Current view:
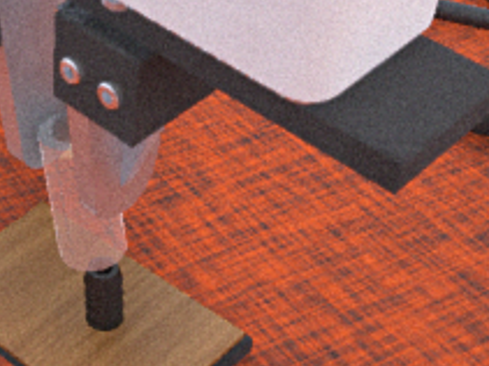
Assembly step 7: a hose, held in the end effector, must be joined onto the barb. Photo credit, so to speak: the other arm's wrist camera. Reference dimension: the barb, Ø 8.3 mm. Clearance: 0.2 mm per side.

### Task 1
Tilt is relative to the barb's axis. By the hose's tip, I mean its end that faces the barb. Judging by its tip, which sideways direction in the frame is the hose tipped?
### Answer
Right
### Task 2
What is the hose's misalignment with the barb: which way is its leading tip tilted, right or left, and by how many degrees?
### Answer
Right, 5 degrees
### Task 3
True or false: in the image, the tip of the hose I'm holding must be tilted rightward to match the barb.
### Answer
False
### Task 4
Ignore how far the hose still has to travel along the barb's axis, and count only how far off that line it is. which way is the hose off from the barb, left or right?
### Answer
left
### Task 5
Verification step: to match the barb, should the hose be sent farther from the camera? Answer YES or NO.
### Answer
YES
